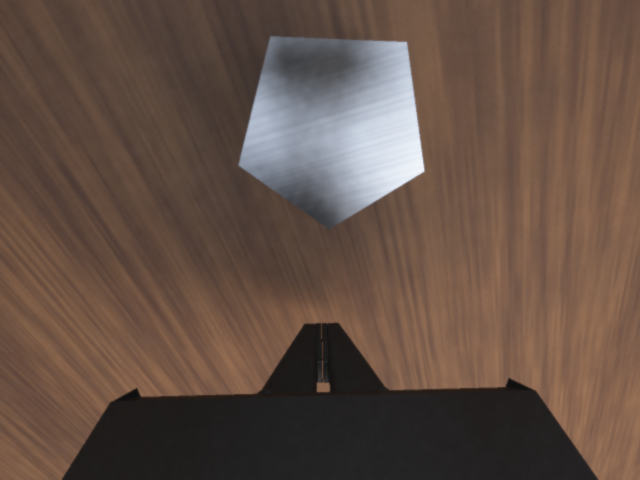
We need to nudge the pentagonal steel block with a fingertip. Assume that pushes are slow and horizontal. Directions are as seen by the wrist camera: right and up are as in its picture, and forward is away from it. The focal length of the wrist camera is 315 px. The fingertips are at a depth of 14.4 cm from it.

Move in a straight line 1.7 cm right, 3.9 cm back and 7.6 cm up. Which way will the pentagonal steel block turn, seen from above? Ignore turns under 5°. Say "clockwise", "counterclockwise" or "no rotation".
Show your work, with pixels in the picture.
The push goes from (321, 332) to (374, 139).
In the picture, it goes mostly up.
The center of mass is at (330, 127).
The push's line passes right of the center of mass.
Pushing up, right of the center of mass, turns it counterclockwise.
Answer: counterclockwise
